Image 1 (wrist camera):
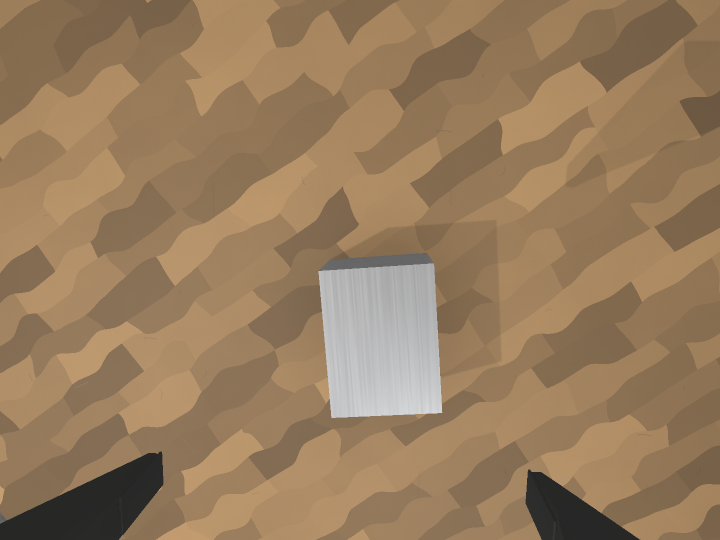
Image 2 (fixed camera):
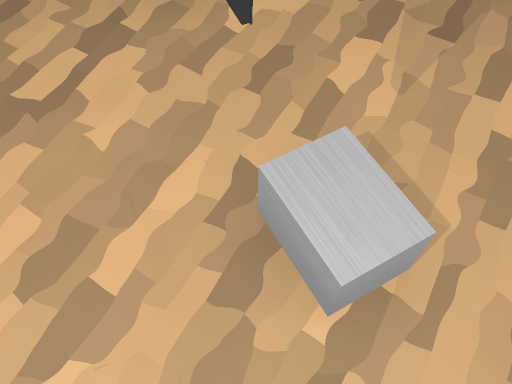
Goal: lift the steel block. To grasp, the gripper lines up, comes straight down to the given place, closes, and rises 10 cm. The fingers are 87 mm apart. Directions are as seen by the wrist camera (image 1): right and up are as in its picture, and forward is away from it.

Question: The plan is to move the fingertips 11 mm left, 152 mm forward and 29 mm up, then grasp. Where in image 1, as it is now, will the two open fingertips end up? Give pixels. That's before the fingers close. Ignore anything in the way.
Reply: (254, 304) and (411, 309)

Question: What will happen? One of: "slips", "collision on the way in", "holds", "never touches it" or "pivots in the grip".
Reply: collision on the way in

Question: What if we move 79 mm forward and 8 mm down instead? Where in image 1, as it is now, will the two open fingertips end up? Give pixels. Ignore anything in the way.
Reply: (242, 409) and (457, 418)

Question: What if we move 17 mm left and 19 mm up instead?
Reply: (94, 390) and (454, 405)

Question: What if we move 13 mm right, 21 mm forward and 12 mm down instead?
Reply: (238, 478) and (547, 494)

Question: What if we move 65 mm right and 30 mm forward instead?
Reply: (414, 427) and (710, 441)

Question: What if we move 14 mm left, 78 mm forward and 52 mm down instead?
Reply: (205, 517) and (421, 529)

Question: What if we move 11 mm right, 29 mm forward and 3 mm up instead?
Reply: (238, 420) and (530, 433)

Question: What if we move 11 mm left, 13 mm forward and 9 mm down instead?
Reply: (143, 482) and (467, 499)
